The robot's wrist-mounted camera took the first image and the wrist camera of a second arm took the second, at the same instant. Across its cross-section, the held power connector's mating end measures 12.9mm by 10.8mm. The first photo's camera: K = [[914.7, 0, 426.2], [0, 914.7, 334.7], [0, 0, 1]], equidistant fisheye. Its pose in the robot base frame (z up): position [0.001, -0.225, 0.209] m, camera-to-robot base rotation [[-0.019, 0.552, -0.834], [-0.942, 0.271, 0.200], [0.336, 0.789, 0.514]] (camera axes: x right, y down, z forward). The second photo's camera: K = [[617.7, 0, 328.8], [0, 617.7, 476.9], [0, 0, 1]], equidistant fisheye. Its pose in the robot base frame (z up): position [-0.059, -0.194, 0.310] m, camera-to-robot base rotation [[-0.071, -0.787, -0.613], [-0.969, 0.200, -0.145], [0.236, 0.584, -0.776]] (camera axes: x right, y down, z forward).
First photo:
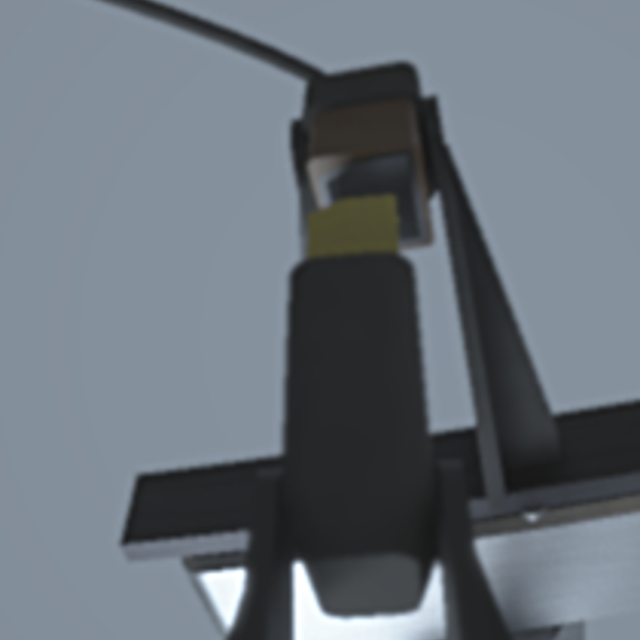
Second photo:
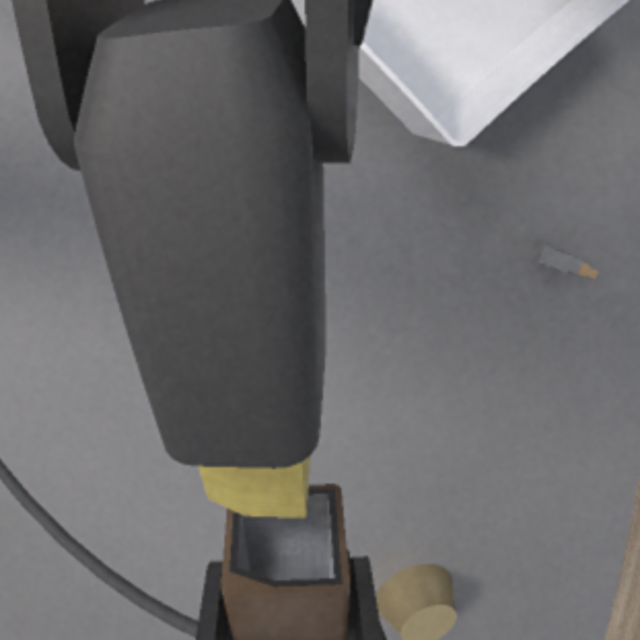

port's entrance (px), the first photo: (373, 204)
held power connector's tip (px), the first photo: (355, 235)
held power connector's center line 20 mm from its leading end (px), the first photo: (358, 359)
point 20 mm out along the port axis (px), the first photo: (376, 295)
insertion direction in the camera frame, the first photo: [-0.07, -0.65, 0.76]
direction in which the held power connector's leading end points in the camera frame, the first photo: [-0.07, -0.76, 0.65]
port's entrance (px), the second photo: (284, 535)
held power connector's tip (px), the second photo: (261, 468)
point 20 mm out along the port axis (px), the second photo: (275, 404)
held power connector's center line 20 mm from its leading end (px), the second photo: (240, 331)
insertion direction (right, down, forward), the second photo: [0.00, 0.70, 0.71]
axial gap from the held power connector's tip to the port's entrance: 9.6 mm
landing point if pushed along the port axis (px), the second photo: (267, 524)
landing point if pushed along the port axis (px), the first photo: (355, 195)
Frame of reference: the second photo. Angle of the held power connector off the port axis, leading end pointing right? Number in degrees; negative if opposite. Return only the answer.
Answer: +1.8
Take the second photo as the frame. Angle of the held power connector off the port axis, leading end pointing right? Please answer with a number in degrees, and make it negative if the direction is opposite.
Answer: +1.8
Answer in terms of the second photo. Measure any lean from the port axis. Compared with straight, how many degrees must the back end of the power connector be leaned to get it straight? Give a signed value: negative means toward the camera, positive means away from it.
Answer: +8.7°
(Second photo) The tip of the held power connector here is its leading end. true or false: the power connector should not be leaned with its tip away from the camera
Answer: true
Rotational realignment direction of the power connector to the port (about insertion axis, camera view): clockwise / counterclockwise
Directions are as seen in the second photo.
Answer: counterclockwise
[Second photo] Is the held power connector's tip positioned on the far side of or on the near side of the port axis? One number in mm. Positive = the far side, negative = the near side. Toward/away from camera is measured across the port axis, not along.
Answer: +2.0
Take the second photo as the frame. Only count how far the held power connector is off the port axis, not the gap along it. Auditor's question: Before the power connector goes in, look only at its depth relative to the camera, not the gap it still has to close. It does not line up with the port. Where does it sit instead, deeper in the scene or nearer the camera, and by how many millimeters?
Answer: Deeper in the scene, 2.0 mm
